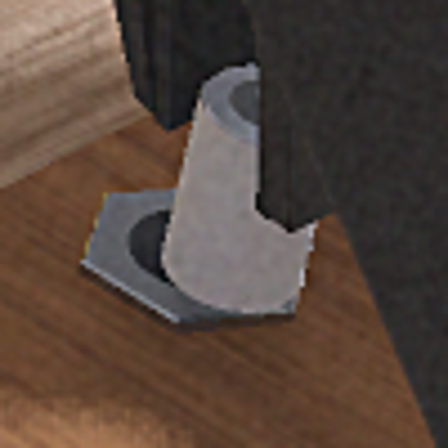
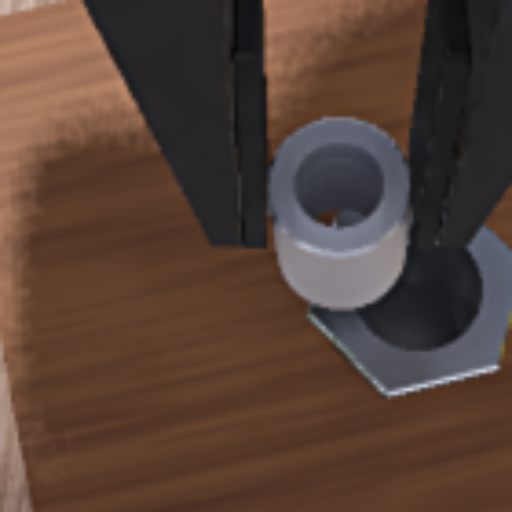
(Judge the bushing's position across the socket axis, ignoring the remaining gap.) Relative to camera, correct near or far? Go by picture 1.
Far
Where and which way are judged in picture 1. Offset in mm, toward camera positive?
9.5 mm
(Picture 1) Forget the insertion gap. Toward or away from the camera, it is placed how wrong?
Too much toward the camera
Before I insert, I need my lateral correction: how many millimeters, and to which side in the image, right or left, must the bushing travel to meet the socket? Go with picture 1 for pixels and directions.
3.9 mm, left
